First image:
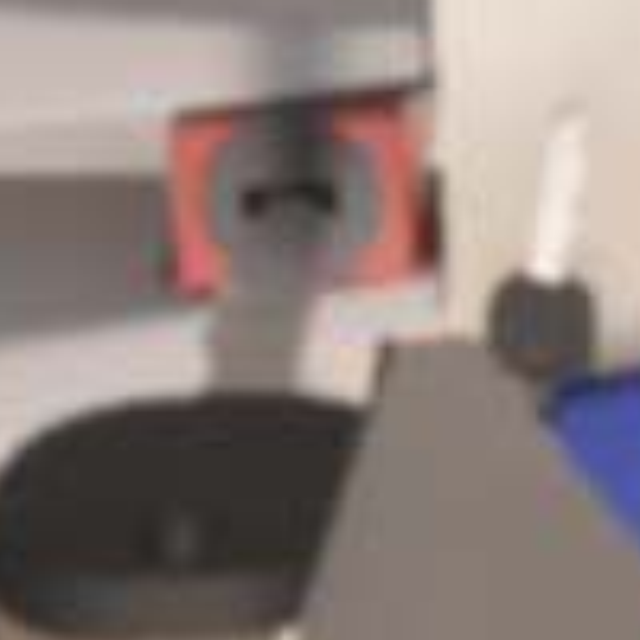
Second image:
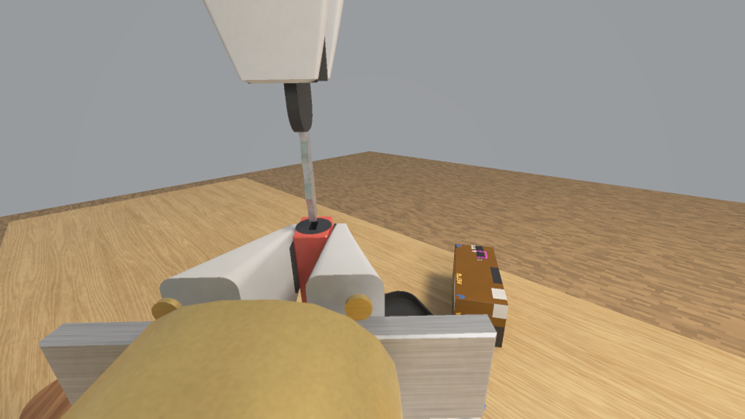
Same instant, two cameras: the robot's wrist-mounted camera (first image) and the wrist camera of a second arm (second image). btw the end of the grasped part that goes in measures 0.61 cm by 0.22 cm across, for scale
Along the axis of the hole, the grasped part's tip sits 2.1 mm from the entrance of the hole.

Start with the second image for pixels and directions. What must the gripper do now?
It's lined up and straight, so push it straight in.
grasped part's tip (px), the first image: (286, 213)
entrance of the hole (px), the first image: (290, 201)
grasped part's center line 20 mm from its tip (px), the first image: (247, 344)
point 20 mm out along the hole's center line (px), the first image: (251, 329)
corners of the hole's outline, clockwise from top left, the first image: (238, 185), (339, 182), (341, 218), (241, 221)
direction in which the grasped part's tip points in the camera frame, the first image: [-0.03, -0.33, 0.94]
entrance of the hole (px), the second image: (313, 225)
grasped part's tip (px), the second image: (313, 220)
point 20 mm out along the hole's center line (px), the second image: (307, 168)
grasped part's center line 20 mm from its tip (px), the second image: (306, 161)
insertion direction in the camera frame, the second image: [0.02, 0.91, 0.41]
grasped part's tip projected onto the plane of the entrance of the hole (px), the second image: (313, 225)
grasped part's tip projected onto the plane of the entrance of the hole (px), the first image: (290, 201)
